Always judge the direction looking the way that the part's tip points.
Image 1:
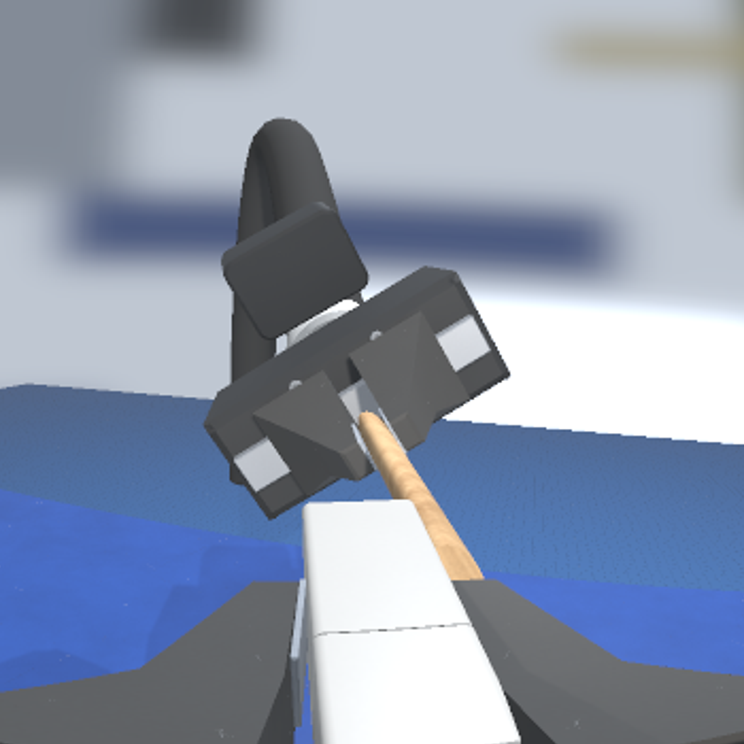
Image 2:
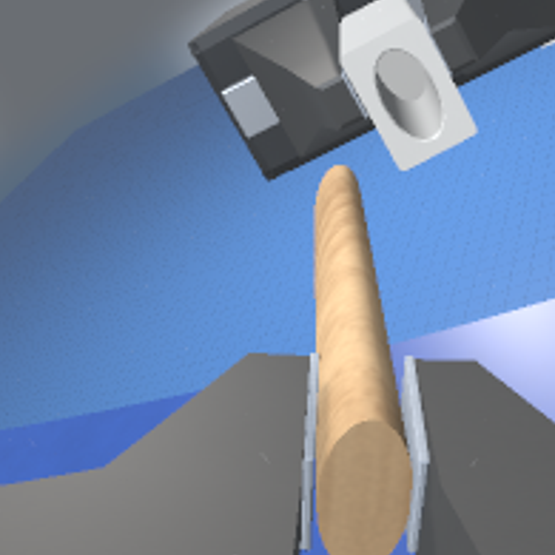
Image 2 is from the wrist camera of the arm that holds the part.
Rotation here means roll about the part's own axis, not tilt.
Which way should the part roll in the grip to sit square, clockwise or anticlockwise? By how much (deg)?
anticlockwise, 1.1 degrees
